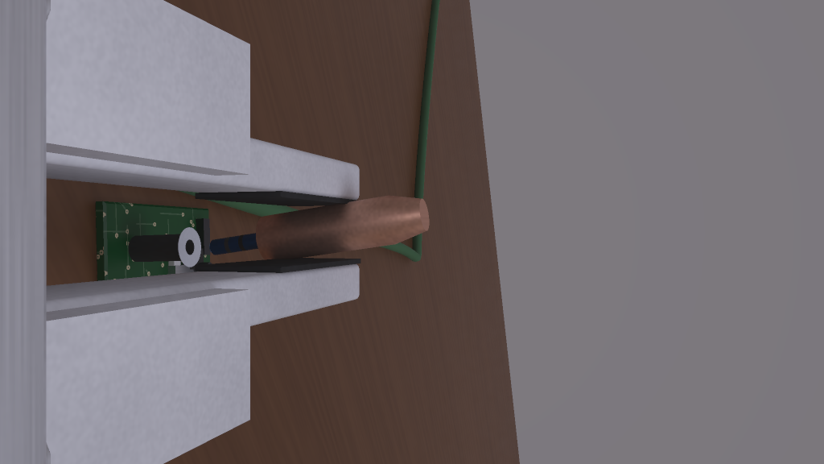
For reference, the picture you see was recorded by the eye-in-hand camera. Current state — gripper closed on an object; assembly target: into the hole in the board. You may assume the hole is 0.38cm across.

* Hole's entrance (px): (189, 247)
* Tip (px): (212, 247)
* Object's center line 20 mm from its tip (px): (292, 235)
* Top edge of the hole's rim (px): (189, 239)
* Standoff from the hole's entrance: 13 mm
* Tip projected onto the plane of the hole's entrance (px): (160, 249)
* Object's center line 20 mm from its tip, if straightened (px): (295, 245)
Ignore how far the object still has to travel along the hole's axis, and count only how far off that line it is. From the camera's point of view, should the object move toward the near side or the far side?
Toward the far side.
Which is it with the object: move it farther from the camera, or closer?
Move it farther from the camera, 12 mm.
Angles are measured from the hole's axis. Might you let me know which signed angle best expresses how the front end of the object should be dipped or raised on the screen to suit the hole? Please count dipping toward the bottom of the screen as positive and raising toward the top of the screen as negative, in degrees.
-6°
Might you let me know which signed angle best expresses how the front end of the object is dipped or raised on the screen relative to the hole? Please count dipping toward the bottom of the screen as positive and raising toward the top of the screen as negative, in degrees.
+6°
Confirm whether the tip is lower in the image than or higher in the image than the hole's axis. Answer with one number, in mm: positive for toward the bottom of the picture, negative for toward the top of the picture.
0
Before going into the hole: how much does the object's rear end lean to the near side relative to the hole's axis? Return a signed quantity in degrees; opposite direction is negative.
2
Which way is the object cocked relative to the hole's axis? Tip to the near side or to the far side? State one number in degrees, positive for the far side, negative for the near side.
2
